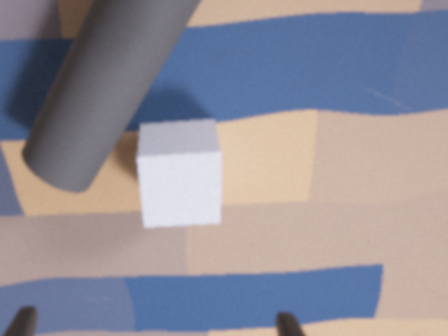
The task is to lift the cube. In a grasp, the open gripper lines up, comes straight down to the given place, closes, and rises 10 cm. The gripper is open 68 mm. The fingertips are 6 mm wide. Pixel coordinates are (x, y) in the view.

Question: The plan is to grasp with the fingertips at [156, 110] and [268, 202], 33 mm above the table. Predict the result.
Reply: It slips out as the fingers close.
